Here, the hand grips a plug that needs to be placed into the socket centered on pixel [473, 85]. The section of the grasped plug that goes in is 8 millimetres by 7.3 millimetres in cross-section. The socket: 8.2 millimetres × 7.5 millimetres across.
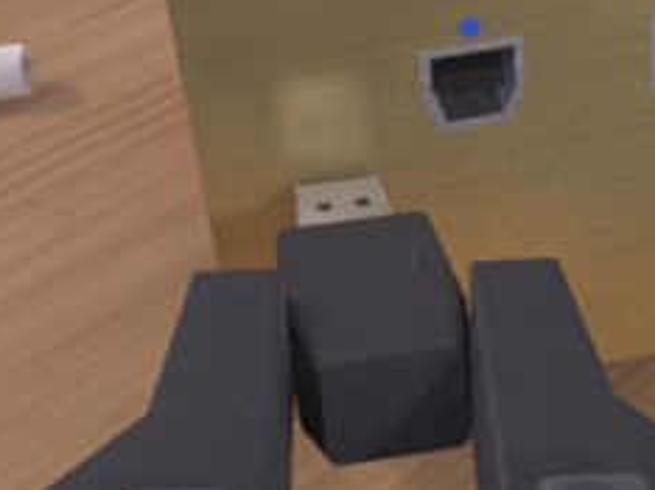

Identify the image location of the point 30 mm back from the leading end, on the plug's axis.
(389, 383)
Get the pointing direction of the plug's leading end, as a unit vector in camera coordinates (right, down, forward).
[-0.14, -0.22, 0.96]
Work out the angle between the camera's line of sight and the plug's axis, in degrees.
25 degrees
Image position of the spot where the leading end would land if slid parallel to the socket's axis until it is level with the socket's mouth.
(336, 202)
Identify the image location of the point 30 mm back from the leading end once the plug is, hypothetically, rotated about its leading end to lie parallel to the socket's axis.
(392, 462)
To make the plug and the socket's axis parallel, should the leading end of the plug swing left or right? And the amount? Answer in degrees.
right, 3 degrees
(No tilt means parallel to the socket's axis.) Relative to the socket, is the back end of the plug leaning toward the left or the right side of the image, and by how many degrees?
Toward the right side, 3 degrees
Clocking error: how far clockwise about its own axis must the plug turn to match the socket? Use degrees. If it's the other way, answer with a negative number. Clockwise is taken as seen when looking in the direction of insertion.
-3
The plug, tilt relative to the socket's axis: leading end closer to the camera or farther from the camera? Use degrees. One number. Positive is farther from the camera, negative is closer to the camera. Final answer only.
14
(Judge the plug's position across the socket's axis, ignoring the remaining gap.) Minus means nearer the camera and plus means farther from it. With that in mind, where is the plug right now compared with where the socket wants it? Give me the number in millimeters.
+8.5 mm
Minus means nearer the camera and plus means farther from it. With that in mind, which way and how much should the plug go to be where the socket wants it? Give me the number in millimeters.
-8.5 mm
